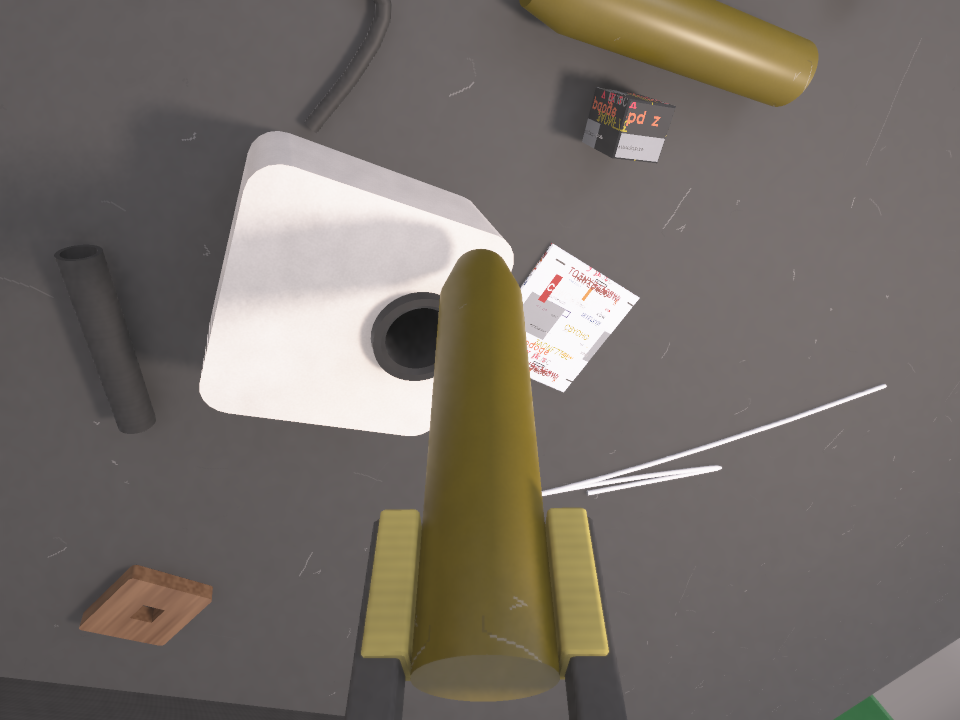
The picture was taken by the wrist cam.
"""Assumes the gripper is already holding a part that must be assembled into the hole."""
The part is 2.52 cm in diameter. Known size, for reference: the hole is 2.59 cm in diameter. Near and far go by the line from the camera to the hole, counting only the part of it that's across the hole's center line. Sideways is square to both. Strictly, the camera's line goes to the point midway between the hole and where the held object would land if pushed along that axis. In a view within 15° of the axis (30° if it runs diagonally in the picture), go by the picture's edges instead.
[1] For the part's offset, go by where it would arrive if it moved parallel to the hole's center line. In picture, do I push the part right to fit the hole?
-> No
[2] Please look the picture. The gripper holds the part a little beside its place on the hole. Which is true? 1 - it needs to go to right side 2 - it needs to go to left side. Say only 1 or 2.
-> 2
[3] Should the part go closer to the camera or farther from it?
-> Farther
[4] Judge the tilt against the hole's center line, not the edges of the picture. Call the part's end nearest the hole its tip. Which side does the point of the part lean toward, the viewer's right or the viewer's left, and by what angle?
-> The viewer's right, 19°
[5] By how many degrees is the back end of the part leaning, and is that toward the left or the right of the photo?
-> 19°, toward the left.
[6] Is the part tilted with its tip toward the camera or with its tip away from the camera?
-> It's tilted 2° with its tip toward the camera.
